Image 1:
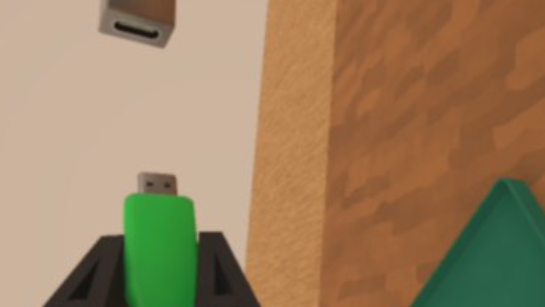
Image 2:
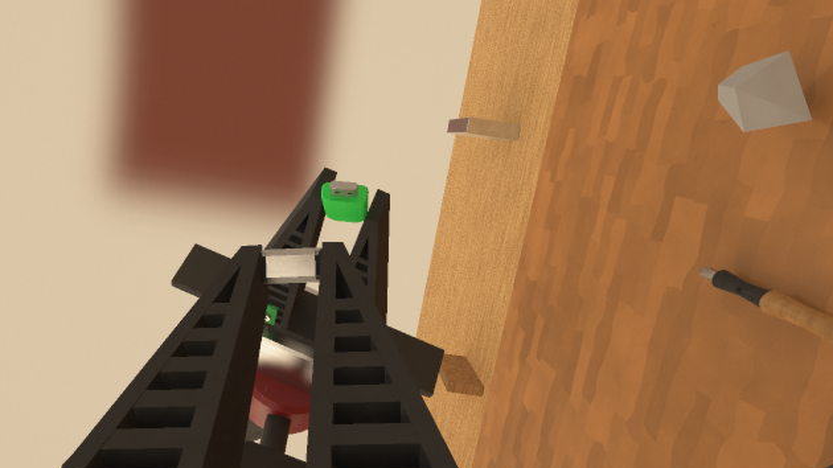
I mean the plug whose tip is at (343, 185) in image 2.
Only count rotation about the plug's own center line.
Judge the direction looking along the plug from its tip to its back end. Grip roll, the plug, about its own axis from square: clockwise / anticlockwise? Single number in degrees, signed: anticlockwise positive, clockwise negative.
17
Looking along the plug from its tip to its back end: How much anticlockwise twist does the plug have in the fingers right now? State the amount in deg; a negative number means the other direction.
17
